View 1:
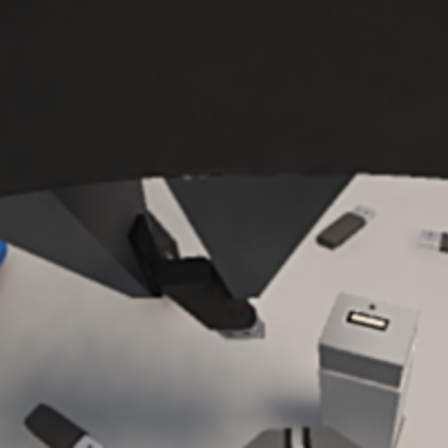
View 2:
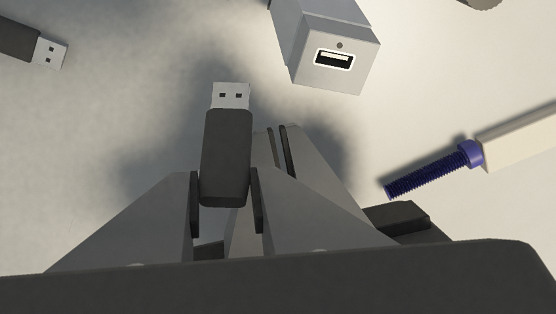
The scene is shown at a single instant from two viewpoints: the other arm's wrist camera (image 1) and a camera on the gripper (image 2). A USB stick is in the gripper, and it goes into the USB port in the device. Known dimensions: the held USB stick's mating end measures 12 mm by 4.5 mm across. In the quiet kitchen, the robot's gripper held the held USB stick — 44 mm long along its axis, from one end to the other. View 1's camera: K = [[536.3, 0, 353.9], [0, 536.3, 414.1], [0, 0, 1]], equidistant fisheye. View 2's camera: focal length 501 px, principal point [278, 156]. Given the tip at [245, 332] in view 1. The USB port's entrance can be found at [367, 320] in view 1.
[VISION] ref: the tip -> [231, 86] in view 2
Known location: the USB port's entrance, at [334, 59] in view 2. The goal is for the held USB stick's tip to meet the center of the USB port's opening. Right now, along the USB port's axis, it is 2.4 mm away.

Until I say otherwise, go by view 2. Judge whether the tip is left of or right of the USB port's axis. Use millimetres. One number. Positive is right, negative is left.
-35
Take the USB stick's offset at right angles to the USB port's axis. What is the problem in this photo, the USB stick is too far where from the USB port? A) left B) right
A
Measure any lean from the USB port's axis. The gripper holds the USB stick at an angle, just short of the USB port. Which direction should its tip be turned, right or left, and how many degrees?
Left, 11 degrees
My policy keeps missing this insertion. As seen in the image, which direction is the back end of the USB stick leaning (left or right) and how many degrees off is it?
Left, 11 degrees
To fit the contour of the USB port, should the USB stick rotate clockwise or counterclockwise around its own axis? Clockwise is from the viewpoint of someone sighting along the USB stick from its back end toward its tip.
Clockwise
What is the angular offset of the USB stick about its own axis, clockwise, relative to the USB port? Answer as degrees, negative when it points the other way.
-14
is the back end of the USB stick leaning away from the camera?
yes
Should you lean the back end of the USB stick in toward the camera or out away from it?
toward
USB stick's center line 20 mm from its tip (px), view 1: [220, 308]
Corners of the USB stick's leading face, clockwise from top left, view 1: [226, 325], [266, 324], [264, 339], [225, 340]
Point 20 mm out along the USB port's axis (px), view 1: [369, 274]
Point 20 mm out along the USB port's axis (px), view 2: [347, 89]
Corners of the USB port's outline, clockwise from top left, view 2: [319, 49], [353, 56], [348, 69], [314, 62]
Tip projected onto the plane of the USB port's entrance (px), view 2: [231, 83]
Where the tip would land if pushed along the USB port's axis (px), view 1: [246, 337]
